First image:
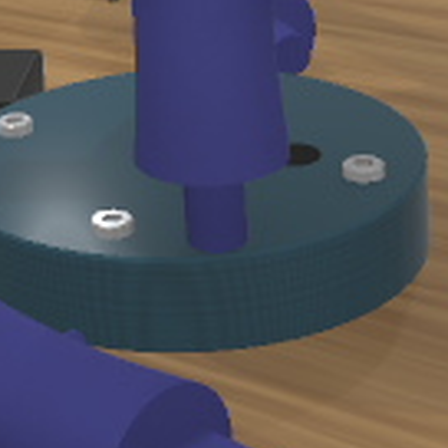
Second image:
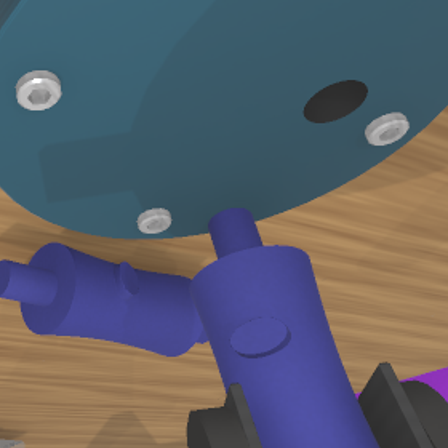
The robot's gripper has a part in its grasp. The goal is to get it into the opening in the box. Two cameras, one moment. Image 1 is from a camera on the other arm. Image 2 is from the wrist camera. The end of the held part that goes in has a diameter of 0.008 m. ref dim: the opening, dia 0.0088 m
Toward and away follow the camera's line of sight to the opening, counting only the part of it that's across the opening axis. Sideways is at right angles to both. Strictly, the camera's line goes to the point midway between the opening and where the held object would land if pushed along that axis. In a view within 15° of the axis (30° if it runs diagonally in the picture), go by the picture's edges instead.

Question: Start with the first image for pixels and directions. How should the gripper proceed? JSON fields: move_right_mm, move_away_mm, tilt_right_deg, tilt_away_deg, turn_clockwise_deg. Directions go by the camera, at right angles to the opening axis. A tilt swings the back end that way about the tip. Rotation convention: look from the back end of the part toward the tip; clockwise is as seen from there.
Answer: {"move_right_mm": 10.7, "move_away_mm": 28.2, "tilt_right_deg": 0, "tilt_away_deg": -1, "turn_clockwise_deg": 0}
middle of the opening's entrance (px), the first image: (291, 154)
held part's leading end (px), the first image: (217, 240)
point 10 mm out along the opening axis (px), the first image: (288, 90)
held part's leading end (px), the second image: (229, 219)
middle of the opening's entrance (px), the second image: (335, 102)
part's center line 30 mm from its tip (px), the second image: (282, 377)
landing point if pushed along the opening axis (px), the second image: (229, 218)
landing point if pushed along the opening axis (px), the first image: (217, 242)

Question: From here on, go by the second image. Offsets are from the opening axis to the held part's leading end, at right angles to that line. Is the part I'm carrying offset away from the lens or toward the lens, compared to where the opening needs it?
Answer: It's offset away from the lens.
